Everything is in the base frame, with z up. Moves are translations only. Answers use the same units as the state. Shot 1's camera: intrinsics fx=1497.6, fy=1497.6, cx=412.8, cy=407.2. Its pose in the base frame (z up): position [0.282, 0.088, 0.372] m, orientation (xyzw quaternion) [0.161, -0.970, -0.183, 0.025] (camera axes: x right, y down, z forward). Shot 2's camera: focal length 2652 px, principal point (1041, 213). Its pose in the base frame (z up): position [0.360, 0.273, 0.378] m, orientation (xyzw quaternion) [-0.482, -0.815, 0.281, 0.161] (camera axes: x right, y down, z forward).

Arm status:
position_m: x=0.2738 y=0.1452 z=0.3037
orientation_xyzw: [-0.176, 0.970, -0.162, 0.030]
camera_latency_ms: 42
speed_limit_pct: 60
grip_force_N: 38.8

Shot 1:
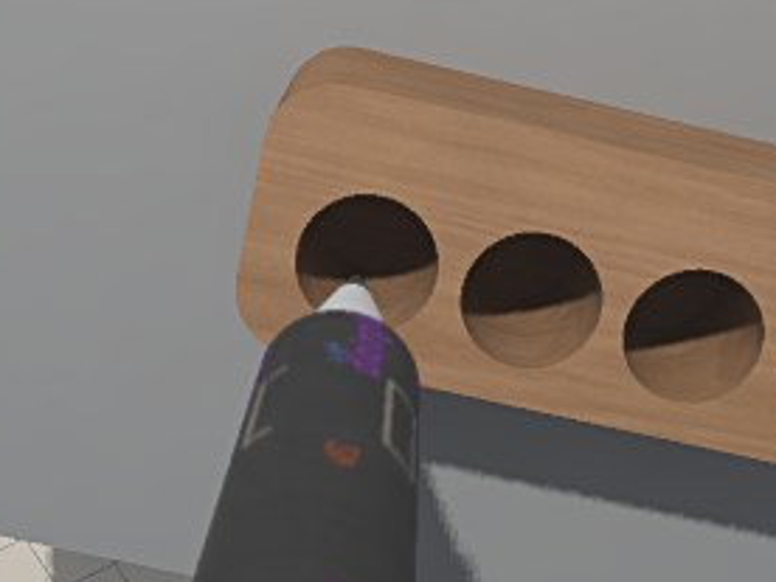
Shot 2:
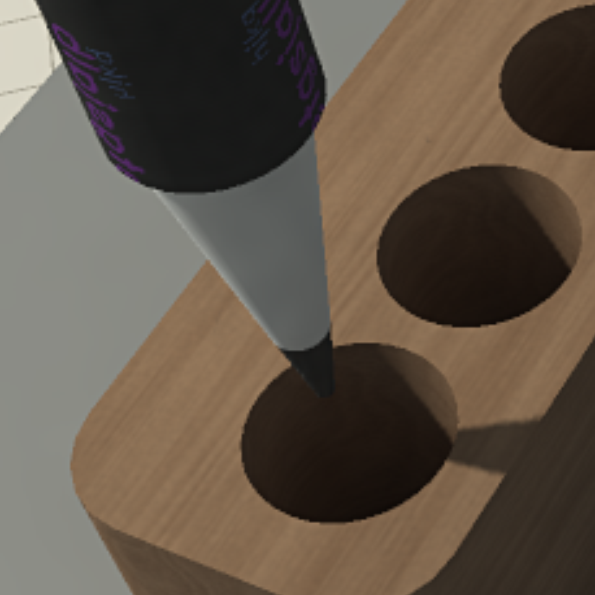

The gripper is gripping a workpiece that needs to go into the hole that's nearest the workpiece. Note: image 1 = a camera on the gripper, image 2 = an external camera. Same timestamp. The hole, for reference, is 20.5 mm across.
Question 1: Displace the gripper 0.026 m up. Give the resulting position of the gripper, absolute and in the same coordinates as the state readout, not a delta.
x=0.2738 y=0.1452 z=0.3297

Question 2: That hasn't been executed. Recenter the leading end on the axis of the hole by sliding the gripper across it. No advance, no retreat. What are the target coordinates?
x=0.2727 y=0.1449 z=0.3037
